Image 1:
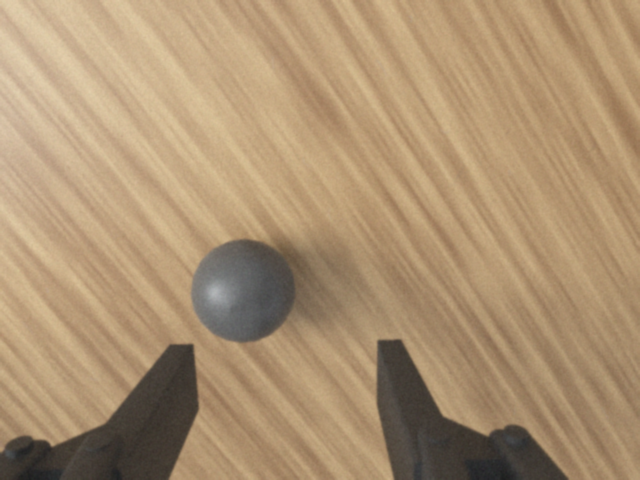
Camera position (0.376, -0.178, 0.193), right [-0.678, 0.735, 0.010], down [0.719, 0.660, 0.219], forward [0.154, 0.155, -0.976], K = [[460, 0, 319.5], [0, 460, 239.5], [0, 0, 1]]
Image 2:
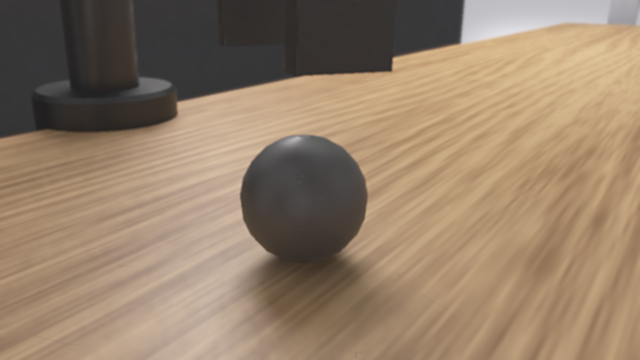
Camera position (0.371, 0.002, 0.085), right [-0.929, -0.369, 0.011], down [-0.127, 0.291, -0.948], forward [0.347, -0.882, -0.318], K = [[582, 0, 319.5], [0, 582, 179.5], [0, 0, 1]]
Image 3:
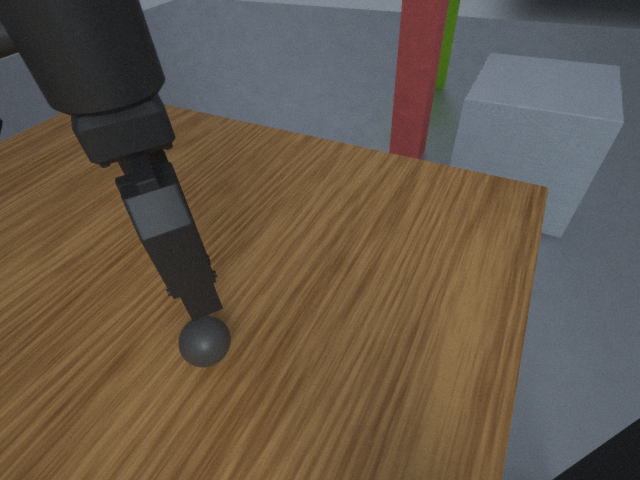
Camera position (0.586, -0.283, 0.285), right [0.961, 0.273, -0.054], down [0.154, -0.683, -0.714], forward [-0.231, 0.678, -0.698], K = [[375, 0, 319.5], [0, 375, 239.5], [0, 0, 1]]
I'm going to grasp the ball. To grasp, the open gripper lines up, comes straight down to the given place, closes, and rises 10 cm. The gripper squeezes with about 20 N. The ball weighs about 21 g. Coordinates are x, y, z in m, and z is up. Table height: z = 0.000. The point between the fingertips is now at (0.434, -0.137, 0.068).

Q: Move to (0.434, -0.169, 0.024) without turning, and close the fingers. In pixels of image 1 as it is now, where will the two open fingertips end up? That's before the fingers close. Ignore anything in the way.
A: (159, 269) and (301, 266)

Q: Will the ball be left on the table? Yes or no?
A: No
